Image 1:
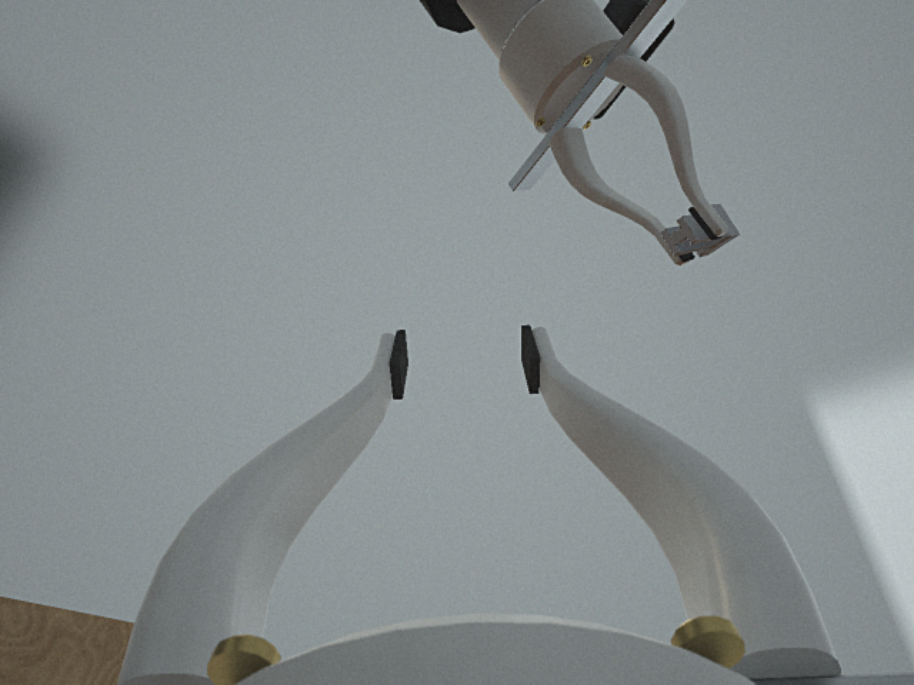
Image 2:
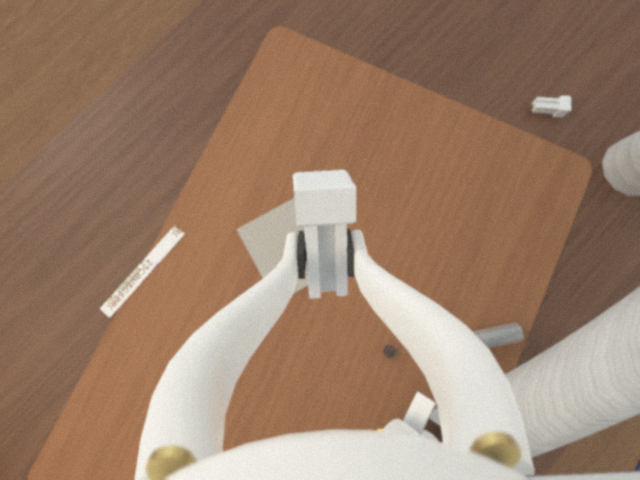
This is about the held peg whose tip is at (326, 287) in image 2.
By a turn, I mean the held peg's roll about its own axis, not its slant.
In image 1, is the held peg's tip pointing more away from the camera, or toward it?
Toward
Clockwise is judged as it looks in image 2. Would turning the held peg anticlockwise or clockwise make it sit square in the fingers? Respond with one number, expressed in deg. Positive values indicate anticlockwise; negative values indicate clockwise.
-4
